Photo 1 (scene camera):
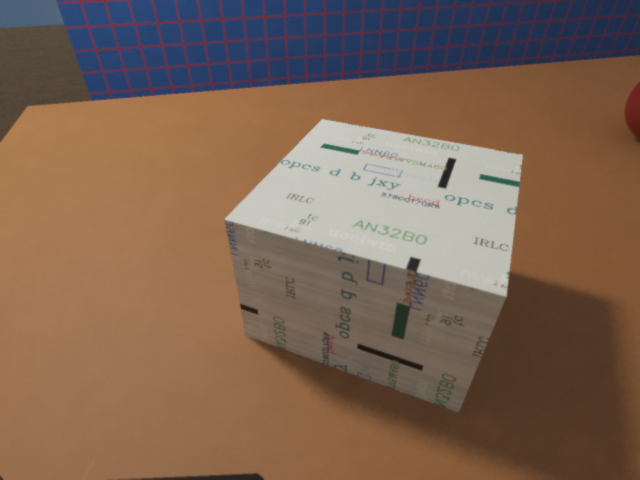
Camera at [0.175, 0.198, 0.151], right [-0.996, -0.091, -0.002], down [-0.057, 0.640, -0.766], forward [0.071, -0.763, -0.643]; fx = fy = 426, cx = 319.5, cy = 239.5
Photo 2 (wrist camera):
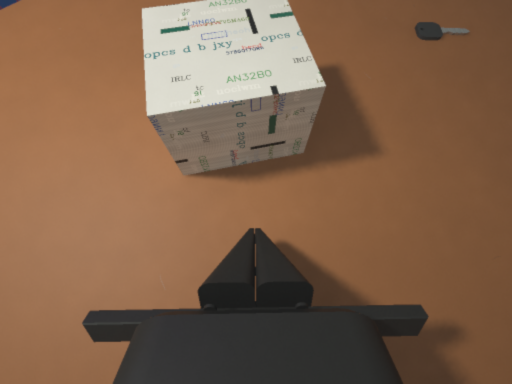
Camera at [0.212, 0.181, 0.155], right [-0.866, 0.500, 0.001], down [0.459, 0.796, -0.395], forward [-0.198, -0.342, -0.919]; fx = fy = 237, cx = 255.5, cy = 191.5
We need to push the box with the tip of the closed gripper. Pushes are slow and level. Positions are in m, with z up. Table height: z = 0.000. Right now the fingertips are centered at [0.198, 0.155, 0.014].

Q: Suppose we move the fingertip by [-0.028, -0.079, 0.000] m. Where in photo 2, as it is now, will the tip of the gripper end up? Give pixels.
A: [234, 125]

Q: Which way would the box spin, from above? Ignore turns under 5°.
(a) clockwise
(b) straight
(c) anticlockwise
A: b

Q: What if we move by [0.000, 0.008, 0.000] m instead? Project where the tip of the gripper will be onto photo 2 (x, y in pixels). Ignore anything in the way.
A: [261, 250]

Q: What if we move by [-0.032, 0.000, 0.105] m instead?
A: [383, 59]

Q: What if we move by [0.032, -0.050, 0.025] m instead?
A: [158, 178]
